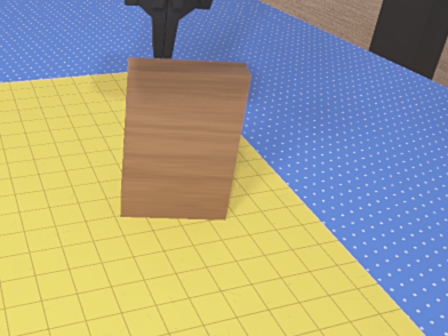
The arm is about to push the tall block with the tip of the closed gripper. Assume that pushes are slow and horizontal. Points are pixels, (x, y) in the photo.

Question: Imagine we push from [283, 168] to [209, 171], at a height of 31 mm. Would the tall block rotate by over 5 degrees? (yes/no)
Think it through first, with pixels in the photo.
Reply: In the photo, it goes mostly left.
The center of mass is at [179, 143]. Projected to the push's height, it's at [176, 169].
The push's line passes through the center of mass.
Pushing left, through the center of mass, slides it with almost no turn.
Answer: no
